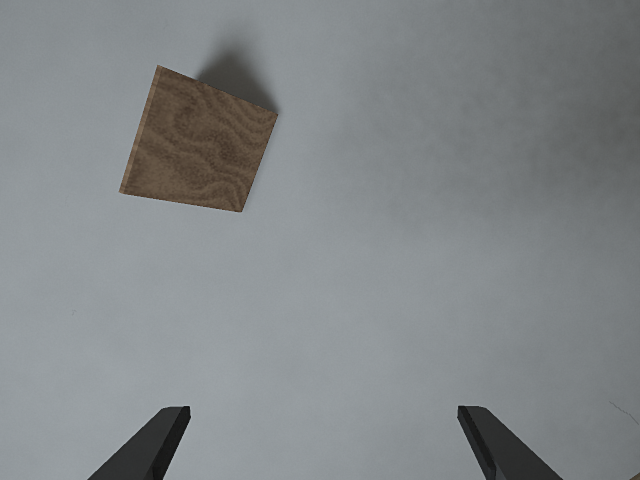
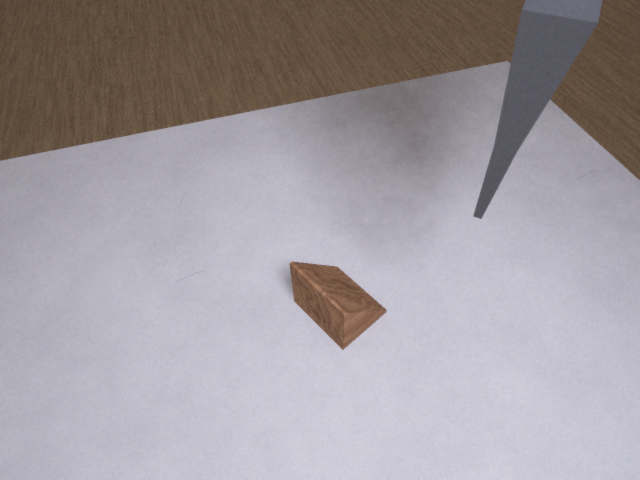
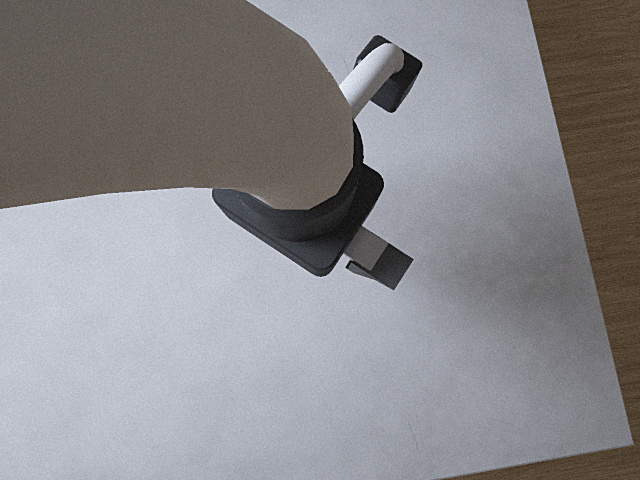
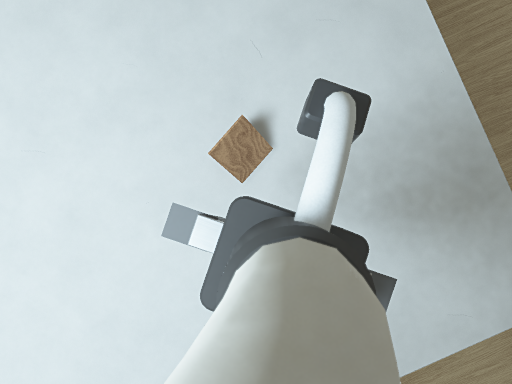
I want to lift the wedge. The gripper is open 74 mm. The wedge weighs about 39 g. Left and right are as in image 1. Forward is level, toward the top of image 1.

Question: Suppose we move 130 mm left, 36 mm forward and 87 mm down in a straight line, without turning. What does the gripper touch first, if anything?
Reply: Nothing
